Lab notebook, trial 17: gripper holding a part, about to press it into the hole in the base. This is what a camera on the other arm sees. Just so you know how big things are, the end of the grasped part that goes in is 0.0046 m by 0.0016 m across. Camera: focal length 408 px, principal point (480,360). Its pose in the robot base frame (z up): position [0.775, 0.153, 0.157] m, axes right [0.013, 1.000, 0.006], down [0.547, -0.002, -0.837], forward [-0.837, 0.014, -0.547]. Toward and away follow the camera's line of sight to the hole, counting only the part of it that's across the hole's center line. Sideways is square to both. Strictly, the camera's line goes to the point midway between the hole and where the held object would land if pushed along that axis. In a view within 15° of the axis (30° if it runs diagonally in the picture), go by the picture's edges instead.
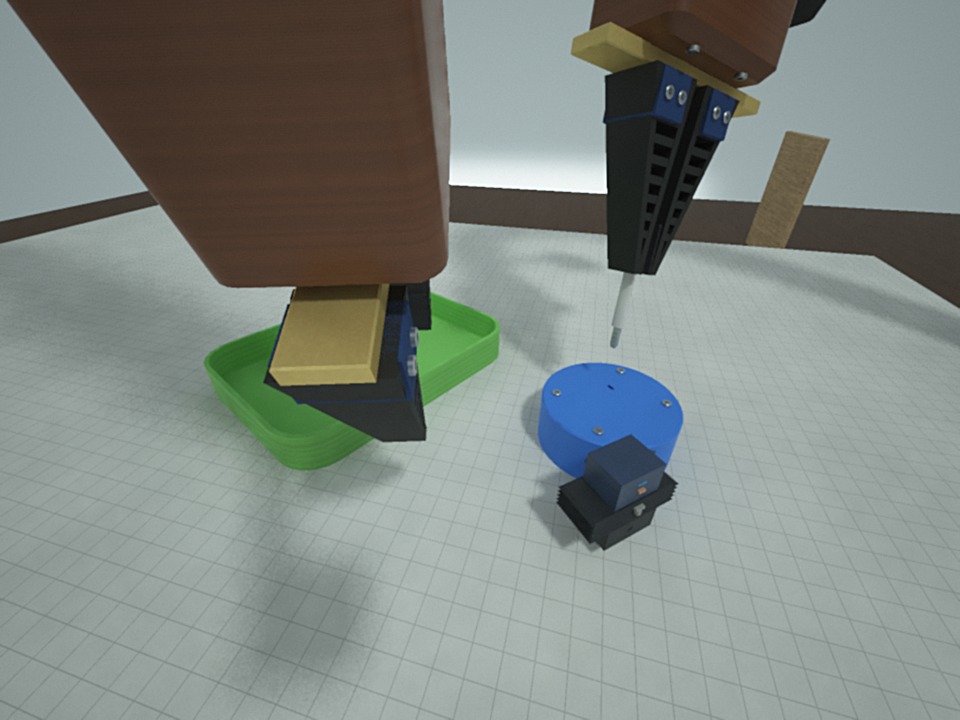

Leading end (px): (612,347)
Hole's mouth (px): (610,387)
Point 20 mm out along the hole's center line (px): (617,356)
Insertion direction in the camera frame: [-0.01, 0.84, 0.55]
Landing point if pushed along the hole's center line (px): (605,382)

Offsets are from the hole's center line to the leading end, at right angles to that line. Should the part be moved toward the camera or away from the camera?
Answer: toward the camera

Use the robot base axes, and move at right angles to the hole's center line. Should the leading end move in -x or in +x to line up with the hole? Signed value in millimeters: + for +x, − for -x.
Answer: +4.3

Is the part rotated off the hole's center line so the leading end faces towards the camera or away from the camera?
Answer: Towards

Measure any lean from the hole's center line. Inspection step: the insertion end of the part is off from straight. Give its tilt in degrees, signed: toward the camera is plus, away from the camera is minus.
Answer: 16°

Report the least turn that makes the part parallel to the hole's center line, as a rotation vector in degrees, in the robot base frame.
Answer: [7, 14, 0]

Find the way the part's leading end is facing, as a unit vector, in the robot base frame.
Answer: [0.25, -0.12, -0.96]

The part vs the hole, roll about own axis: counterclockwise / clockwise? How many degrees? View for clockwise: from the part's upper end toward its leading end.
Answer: Can't tell exactly from this view: probably between 8 degrees clockwise and 41 degrees counterclockwise. I'd look again from closer, or from another side.

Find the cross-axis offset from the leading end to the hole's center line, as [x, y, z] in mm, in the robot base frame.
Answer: [4.3, 1.8, 0.0]
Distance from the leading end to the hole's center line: 4.7 mm
